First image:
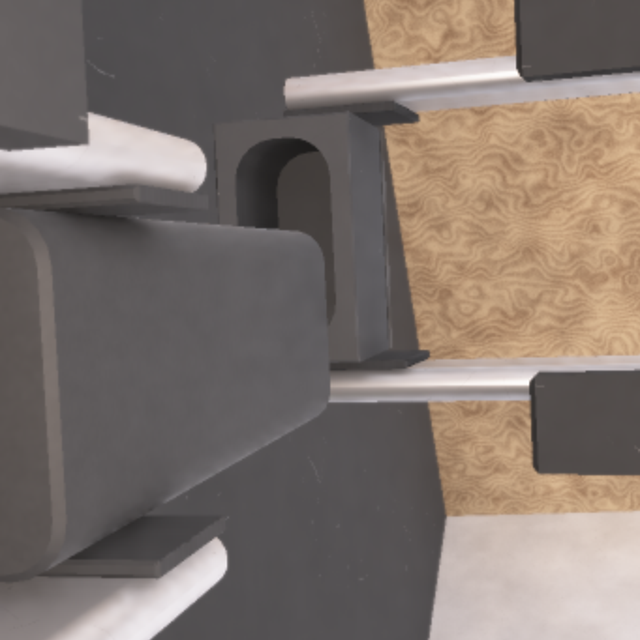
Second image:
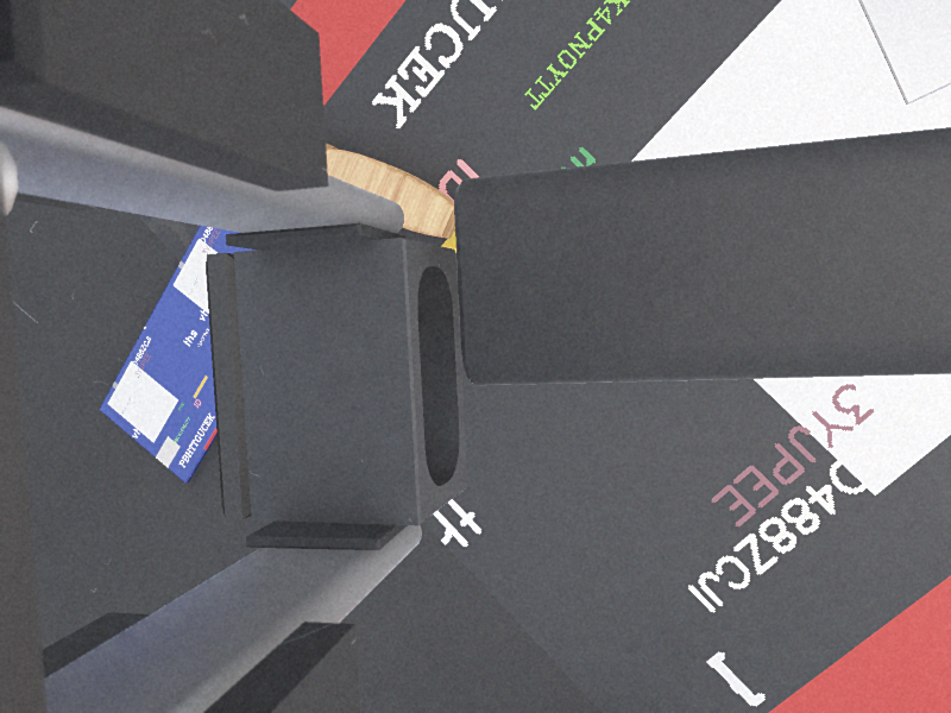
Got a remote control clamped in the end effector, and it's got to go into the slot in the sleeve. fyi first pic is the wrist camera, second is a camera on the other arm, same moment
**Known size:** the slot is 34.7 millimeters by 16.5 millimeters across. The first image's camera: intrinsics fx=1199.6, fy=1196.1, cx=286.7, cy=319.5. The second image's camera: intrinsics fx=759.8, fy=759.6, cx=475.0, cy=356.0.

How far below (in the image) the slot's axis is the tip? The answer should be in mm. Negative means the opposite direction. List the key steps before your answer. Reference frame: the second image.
Tip at [469, 283], slot at [439, 375]
Gap along the axis ≈ 6.2 mm
Pushed straight in, it lands at [431, 285]
Its miss has a component of 90.0 px toward the top of the picture
Scale that way ≈ 6.35 px/mm
Offset = 90.0 / 6.35 = 14.2 mm
Final answer: -14.2
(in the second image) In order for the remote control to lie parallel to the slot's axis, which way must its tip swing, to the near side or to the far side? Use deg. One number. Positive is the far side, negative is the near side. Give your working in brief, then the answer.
If it were straight, the remote control would be seen about 73° from end-on
It's seen about 73° from end-on
Its back end leans 73 - 73 = 0°
Final answer: 0
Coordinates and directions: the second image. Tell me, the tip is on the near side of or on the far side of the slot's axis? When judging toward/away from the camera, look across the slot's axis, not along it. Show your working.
The second image: tip at [469, 283], slot at [439, 375]
The first image: tip at [289, 326], slot at [285, 241]
Let g be the gap along the axis, d the offset away from the second image's camera, and s the offset downward in the second image
s ≈ -14.2 mm
In the second image it looks 4.9 mm out along the axis: 0.94 g + 0.33 d + 0.02 s = 4.9
In the first image it looks -1.3 mm out along the axis: 0.25 g + 0.96 d + 0.08 s = -1.3
Solving: g = 6.1 mm, d = -1.8 mm
Final answer: Near side
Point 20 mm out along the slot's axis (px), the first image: [251, 239]
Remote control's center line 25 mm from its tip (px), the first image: [245, 336]
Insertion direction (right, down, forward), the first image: [0.25, -0.05, 0.97]
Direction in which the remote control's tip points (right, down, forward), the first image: [0.25, -0.05, 0.97]
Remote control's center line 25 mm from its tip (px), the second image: [634, 272]
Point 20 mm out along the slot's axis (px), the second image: [564, 372]
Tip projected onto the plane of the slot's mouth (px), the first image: [298, 324]
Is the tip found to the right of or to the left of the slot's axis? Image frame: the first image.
Right
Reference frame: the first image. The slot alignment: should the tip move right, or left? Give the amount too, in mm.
2.3 mm left
